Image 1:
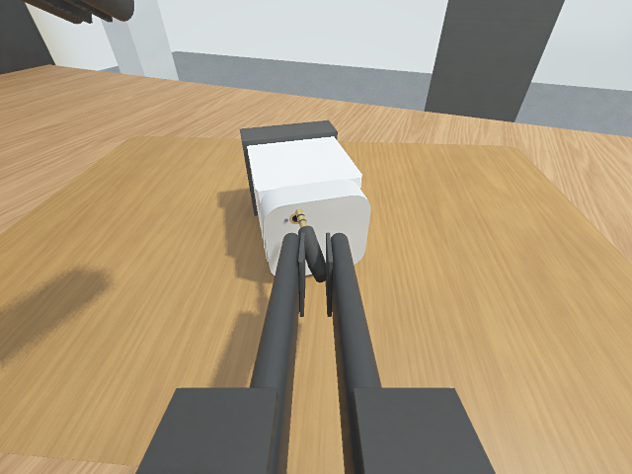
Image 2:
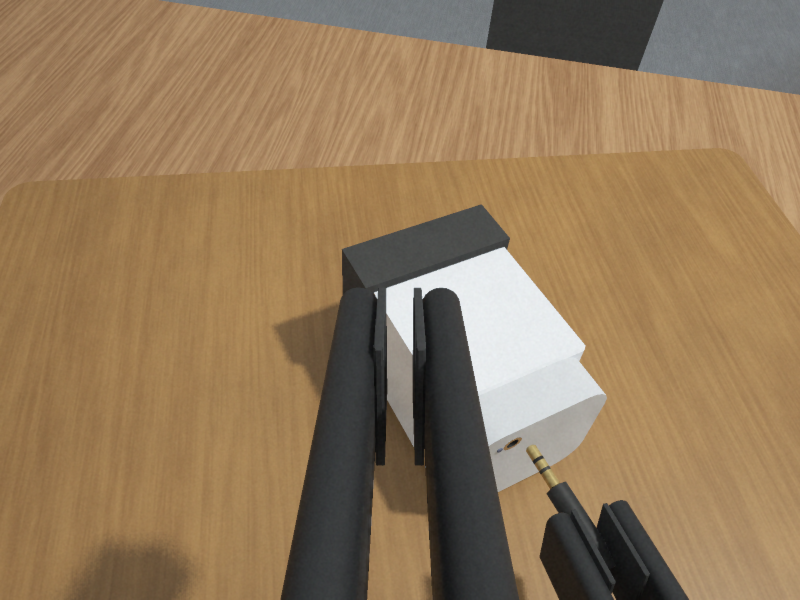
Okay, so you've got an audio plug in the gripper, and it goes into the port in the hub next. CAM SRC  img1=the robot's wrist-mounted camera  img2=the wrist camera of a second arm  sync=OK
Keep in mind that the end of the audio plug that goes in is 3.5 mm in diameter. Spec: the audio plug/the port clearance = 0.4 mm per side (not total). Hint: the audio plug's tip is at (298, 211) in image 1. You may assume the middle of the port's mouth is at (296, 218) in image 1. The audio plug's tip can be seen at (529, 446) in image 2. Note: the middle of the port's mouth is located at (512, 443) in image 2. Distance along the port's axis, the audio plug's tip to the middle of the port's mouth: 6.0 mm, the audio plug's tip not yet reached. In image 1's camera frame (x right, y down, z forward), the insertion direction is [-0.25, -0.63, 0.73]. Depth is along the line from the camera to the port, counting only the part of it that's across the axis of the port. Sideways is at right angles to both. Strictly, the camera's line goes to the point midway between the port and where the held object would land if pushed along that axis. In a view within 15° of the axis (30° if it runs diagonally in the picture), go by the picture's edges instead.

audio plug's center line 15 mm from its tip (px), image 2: (558, 491)
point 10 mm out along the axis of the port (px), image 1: (300, 231)
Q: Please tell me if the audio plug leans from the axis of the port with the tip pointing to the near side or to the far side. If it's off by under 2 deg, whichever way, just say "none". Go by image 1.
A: near side
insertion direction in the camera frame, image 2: [-0.45, -0.71, 0.54]
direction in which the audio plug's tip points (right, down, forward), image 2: [-0.45, -0.74, 0.50]
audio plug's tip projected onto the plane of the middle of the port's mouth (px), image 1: (296, 203)
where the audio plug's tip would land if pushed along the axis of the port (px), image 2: (518, 430)
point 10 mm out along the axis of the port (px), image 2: (530, 470)
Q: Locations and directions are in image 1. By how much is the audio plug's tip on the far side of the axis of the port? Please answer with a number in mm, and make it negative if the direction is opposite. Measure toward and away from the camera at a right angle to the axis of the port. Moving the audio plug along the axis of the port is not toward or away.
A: -8
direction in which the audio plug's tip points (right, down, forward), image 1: [-0.24, -0.68, 0.69]
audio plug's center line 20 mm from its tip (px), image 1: (309, 241)
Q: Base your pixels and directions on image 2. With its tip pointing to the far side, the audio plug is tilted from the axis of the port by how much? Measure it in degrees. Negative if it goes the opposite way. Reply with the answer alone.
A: -3.1
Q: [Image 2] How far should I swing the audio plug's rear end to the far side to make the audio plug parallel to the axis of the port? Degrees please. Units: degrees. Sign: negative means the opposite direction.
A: -3.1
